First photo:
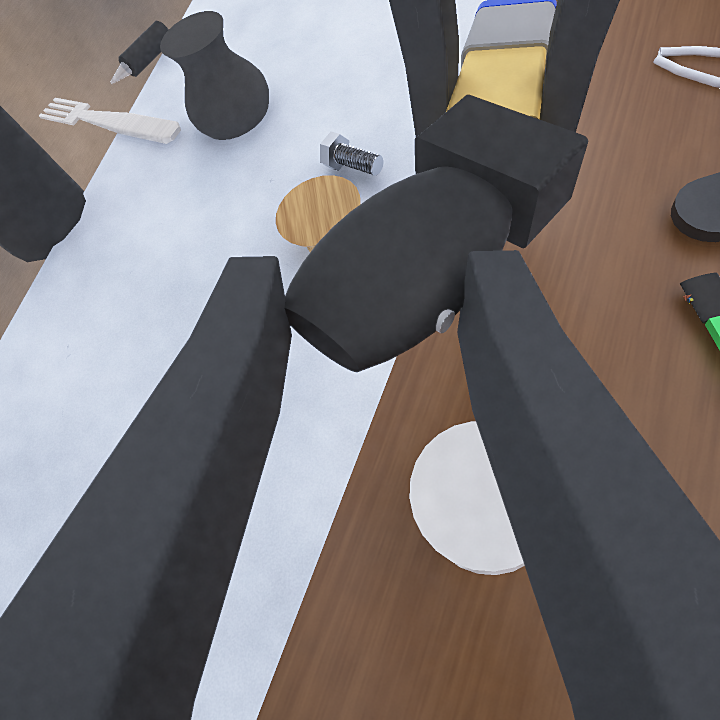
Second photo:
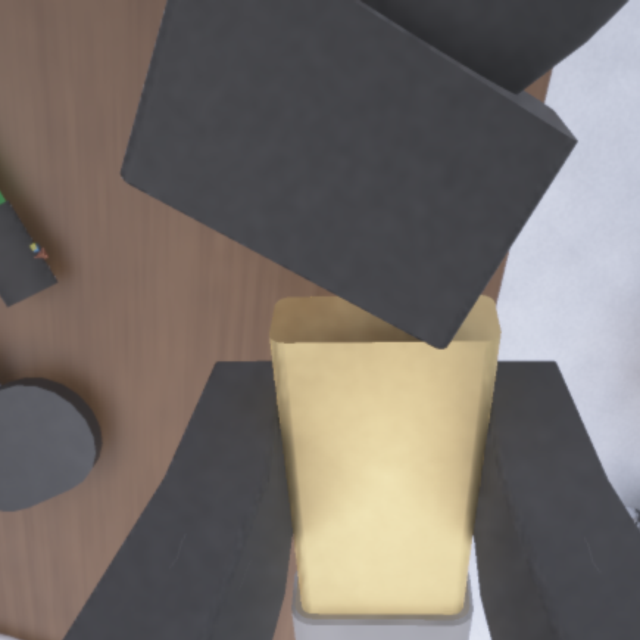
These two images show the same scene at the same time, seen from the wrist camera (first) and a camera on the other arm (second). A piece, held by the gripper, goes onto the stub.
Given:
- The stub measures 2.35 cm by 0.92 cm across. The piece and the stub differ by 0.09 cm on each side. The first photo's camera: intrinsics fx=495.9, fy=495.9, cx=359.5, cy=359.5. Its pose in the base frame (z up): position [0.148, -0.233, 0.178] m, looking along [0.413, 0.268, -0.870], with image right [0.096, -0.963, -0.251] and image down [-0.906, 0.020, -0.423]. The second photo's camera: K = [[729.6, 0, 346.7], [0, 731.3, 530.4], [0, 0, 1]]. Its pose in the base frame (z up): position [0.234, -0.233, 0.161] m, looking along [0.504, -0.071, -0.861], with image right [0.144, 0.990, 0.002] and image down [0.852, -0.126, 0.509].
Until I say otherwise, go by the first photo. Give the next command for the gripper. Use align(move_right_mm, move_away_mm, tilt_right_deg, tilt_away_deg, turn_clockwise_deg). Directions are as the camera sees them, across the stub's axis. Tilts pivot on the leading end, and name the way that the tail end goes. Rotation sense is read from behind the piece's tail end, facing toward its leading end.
align(-7.5, 2.4, 27, -10, -6)
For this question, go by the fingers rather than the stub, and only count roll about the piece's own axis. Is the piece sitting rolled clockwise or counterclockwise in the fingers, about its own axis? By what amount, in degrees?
counterclockwise, 7°
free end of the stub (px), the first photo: (488, 135)
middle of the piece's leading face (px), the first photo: (518, 146)
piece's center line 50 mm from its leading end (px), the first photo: (379, 280)
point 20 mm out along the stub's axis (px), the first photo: (478, 177)
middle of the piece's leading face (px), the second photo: (303, 241)
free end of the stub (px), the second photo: (384, 318)
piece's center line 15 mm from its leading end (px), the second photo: (378, 75)
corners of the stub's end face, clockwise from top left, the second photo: (276, 297), (493, 294), (503, 341), (267, 343)
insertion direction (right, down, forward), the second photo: [0.03, 0.69, 0.72]
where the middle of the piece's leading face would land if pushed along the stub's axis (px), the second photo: (309, 326)
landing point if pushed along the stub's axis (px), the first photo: (521, 128)
